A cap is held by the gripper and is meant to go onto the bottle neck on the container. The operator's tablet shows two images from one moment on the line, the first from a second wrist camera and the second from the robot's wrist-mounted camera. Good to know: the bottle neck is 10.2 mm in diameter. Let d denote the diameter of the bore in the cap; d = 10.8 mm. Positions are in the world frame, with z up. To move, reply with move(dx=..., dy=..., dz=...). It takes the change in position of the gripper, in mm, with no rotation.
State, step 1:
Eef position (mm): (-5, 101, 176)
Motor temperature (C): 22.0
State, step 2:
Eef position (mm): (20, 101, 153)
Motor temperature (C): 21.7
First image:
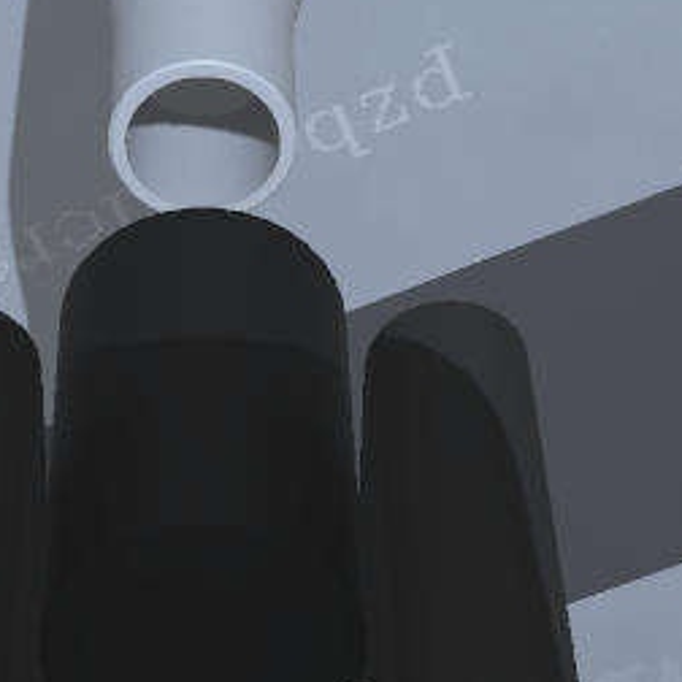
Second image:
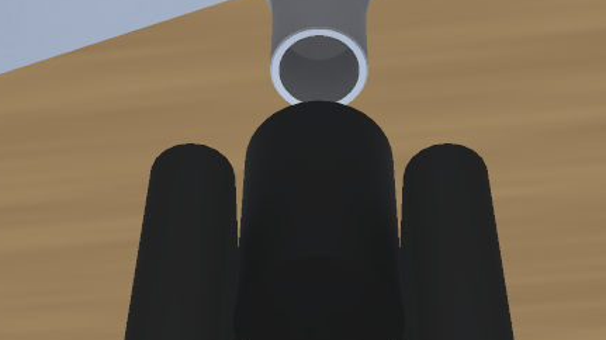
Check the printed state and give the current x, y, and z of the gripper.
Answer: (20, 101, 153)

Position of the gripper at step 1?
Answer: (-5, 101, 176)

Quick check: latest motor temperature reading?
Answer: 21.7 C

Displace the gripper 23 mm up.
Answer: move(dx=0, dy=0, dz=23)
